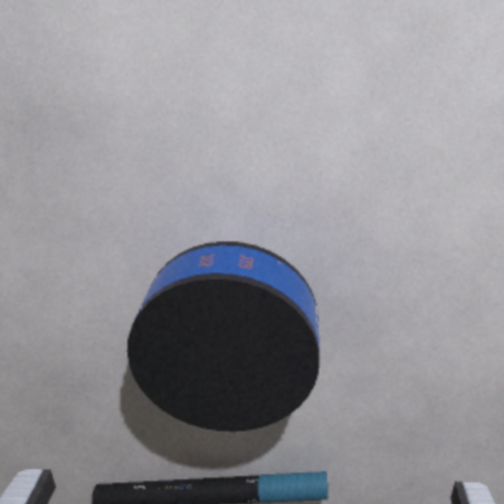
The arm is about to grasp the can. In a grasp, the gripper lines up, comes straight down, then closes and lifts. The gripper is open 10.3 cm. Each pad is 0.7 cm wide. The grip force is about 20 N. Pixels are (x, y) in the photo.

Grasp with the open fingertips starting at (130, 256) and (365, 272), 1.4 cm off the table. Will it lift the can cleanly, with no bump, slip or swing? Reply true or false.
false
